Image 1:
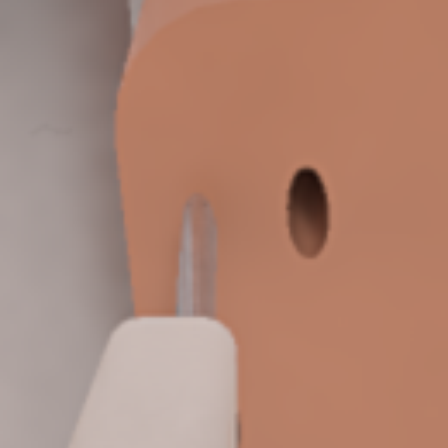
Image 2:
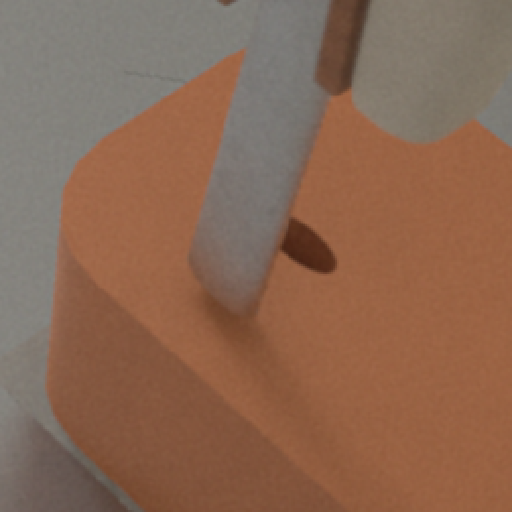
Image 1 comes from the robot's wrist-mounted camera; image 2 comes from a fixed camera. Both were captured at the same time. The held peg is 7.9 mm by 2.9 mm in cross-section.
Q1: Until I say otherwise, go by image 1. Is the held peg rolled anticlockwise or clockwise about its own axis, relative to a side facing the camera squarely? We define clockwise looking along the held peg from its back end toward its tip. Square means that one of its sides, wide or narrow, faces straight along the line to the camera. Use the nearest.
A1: Anticlockwise
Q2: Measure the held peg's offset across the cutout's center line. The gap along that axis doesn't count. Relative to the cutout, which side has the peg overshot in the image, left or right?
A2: Left
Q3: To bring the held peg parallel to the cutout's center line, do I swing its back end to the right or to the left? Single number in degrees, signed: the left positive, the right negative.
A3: 2
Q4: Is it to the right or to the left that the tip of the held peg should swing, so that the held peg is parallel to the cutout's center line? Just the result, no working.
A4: Right
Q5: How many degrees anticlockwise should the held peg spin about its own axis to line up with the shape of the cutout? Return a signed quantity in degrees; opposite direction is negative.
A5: 2
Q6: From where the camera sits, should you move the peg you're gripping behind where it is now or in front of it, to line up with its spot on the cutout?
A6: In front
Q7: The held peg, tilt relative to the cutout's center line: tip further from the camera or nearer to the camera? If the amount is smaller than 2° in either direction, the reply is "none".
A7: Nearer
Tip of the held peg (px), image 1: [199, 234]
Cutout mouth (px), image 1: [308, 213]
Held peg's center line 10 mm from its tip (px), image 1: [196, 297]
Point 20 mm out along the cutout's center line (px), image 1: [308, 329]
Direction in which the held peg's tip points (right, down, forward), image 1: [-0.02, -0.60, 0.80]
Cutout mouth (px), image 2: [296, 240]
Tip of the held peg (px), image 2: [222, 284]
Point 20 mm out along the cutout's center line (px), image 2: [332, 80]
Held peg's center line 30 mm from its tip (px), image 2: [297, 43]
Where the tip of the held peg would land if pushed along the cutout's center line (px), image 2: [219, 300]
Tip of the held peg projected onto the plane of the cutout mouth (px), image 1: [200, 223]
